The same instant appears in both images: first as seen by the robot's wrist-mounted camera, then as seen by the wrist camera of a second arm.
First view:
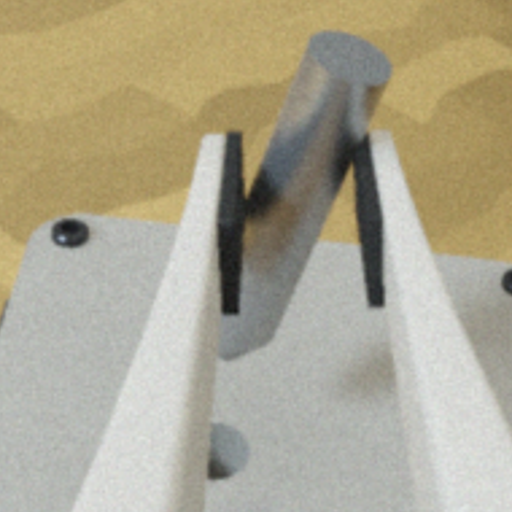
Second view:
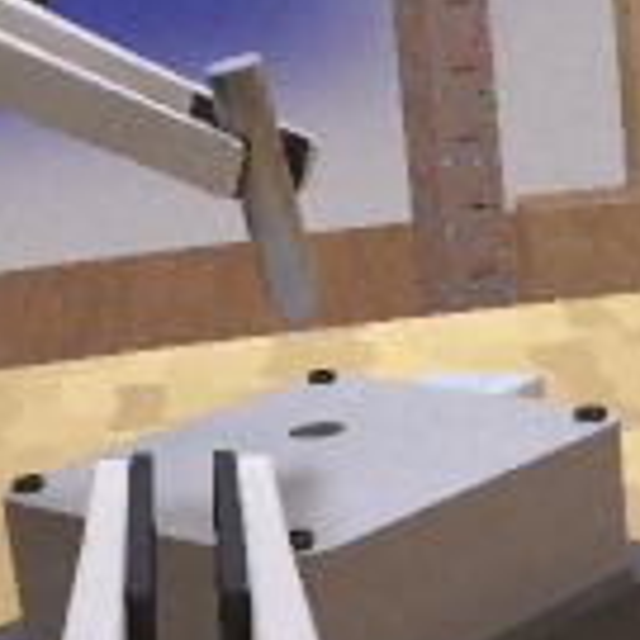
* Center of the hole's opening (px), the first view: (212, 450)
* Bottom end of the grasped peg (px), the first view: (225, 352)
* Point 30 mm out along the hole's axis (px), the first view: (234, 275)
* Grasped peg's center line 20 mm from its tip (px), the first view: (277, 230)
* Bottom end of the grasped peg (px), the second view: (299, 319)
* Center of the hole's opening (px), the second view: (317, 430)
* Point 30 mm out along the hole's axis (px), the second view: (297, 252)
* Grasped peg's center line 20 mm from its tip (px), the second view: (269, 205)
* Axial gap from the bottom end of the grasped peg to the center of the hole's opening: 18.7 mm
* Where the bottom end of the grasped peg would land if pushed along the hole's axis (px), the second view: (312, 429)
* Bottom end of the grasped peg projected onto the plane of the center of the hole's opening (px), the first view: (212, 457)
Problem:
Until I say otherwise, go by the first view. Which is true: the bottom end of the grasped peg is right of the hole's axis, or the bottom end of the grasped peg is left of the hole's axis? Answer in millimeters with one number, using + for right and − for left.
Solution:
0.1
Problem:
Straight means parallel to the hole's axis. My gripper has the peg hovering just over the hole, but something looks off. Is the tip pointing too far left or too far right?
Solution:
Too far left.
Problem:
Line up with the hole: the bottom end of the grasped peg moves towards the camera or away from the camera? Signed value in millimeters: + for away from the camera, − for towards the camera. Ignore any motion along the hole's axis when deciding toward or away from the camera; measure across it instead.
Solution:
1.1
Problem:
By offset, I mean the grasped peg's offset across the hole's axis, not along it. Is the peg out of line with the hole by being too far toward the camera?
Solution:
Yes
